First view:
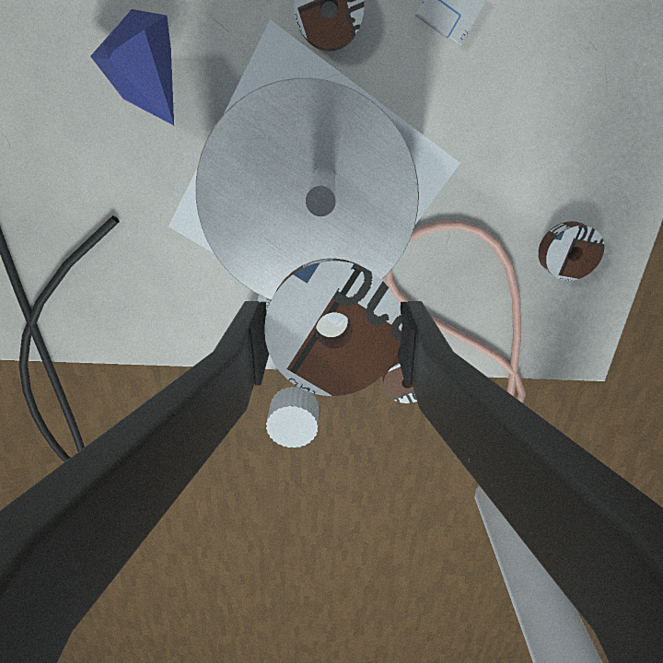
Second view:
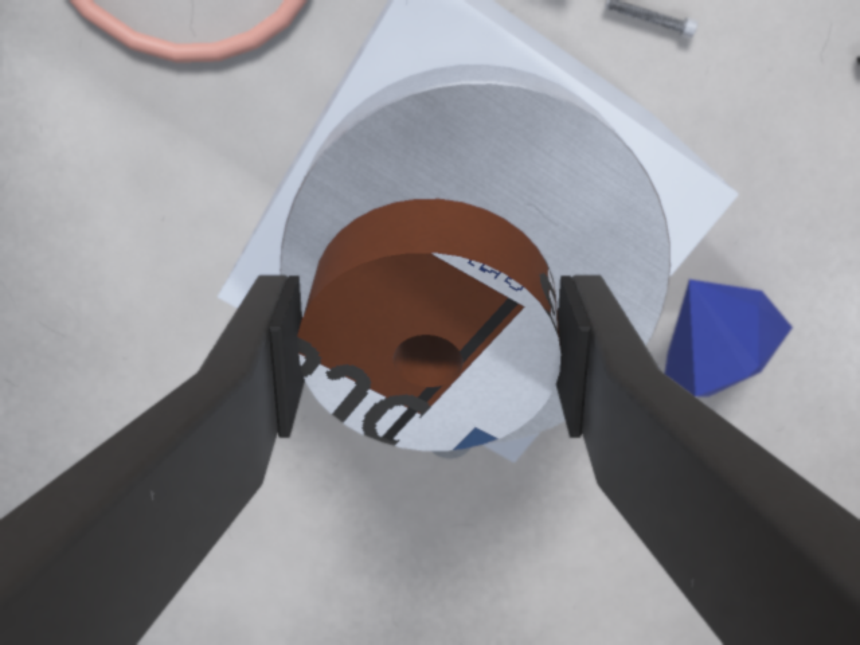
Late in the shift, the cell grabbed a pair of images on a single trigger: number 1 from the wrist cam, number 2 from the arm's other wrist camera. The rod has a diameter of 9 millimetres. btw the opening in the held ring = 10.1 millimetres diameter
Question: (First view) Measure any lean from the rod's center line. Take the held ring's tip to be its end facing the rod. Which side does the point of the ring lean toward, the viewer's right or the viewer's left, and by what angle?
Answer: The viewer's left, 3°
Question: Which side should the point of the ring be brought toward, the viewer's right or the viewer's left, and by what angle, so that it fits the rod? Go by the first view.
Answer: The viewer's right, 3°
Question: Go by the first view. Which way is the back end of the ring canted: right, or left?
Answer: It's canted right.
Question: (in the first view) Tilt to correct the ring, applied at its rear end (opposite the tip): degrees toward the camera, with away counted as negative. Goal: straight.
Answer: -14°
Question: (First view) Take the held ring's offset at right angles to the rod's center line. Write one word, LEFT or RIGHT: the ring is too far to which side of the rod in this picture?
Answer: RIGHT
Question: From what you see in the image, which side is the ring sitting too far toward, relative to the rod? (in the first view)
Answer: The right
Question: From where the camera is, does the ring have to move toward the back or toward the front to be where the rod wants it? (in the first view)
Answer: front
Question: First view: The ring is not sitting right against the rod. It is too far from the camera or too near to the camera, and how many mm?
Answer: Too far from the camera, by 33 mm.
